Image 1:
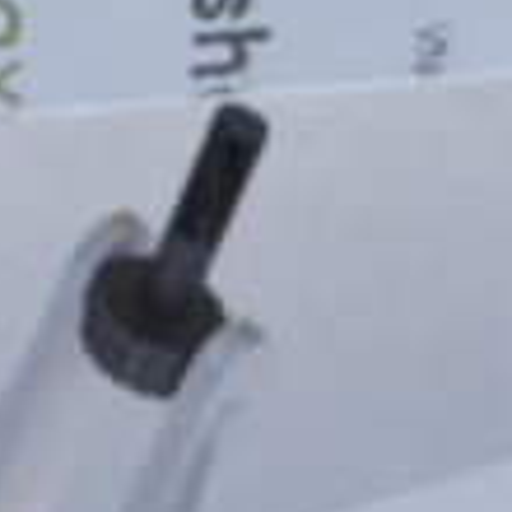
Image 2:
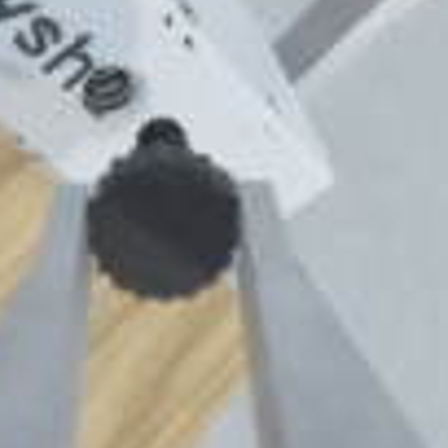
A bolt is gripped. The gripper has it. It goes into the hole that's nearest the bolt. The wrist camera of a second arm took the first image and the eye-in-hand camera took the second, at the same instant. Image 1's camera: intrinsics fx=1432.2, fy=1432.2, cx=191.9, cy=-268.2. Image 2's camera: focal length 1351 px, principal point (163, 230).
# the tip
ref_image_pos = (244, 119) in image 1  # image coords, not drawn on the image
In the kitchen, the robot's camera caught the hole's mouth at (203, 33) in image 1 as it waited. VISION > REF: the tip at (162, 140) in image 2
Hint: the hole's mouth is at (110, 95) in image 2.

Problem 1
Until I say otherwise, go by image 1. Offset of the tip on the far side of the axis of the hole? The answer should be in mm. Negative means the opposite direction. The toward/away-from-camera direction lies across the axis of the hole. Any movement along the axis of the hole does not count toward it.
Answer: -2.0
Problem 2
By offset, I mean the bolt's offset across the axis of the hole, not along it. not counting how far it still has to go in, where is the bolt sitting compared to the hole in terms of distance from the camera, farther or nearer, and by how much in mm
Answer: nearer, 2.0 mm
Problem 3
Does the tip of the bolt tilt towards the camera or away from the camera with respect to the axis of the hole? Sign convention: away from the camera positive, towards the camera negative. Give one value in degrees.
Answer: 7.1
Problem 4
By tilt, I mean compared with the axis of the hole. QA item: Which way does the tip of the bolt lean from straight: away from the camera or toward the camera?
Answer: The tip leans 7.1° away from the camera.
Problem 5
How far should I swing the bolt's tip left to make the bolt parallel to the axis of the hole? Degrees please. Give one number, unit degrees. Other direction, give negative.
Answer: 19.3
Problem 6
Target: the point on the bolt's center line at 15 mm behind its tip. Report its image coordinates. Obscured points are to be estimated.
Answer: (189, 243)
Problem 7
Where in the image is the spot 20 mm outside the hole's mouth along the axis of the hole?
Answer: (199, 200)
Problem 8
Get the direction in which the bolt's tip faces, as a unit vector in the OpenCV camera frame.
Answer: [0.35, -0.90, -0.25]
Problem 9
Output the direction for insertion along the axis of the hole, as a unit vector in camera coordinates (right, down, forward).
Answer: [0.02, -0.93, -0.38]
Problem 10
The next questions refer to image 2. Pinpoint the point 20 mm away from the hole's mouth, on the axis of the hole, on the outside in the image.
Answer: (141, 199)
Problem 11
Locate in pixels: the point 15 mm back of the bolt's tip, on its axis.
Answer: (162, 185)
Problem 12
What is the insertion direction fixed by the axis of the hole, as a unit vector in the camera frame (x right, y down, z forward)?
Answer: [-0.19, -0.62, 0.76]
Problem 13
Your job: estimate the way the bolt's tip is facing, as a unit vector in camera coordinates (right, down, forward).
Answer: [-0.01, -0.37, 0.93]
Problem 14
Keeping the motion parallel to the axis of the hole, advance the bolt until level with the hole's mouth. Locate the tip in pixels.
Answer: (148, 100)
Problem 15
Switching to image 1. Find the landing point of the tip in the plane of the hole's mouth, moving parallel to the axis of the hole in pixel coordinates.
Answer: (247, 47)
